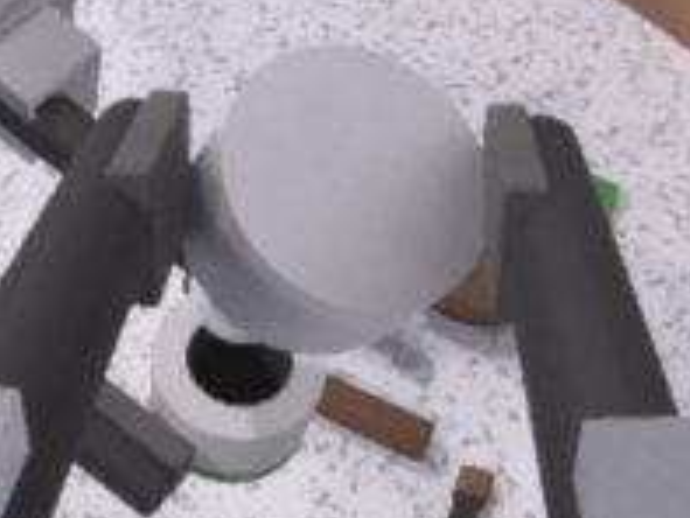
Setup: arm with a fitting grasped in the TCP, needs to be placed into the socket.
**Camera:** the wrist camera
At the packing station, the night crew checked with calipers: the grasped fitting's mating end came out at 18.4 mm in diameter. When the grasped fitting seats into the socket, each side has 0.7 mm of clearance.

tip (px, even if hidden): [240, 294]
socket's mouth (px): [239, 358]
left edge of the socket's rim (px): [186, 347]
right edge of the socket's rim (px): [293, 368]
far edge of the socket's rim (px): [248, 311]
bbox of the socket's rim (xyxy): [185, 310, 293, 407]
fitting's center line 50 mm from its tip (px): [348, 186]
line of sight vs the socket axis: 25.3°
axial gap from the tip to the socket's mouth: 0.0125 m
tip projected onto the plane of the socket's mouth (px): [234, 326]
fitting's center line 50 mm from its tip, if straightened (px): [272, 126]
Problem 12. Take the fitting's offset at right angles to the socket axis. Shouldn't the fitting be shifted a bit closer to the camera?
Yes
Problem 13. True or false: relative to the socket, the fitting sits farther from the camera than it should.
True
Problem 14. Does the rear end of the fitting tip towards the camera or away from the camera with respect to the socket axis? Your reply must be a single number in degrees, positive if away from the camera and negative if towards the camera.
-7.3
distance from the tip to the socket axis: 0.0067 m
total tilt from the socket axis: 15.5°
